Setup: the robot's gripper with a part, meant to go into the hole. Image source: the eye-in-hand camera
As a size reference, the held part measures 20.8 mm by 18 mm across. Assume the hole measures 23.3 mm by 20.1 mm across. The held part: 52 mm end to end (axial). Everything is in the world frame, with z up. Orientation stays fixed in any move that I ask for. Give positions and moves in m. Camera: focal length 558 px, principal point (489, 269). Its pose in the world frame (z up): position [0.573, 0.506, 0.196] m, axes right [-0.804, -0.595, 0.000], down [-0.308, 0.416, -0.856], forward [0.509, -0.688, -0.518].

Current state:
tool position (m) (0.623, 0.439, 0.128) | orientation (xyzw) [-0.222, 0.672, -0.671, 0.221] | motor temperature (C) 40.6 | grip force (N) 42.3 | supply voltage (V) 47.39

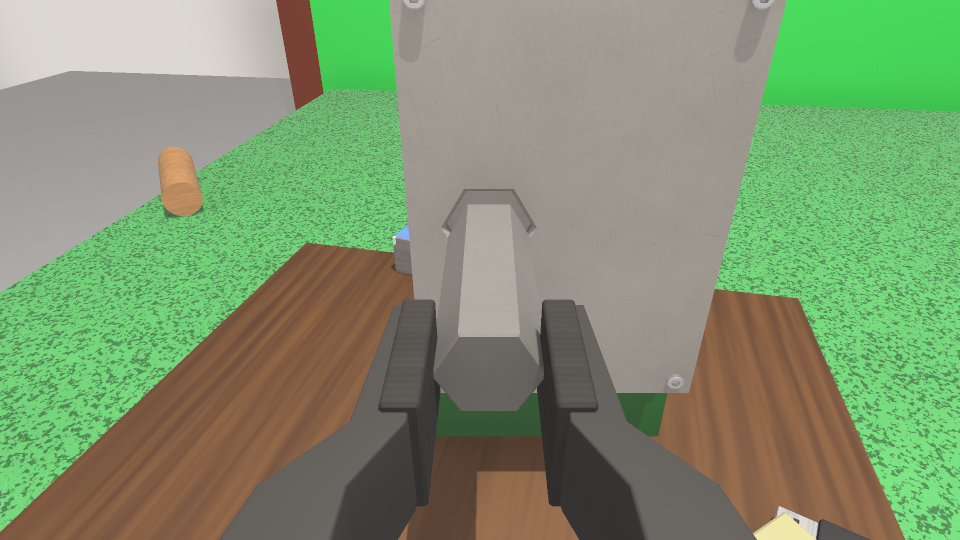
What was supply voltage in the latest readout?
47.39 V
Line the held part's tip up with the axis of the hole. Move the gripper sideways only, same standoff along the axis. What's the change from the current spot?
(0.000, 0.000, -0.001)
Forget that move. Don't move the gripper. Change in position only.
(0.000, 0.000, 0.000)
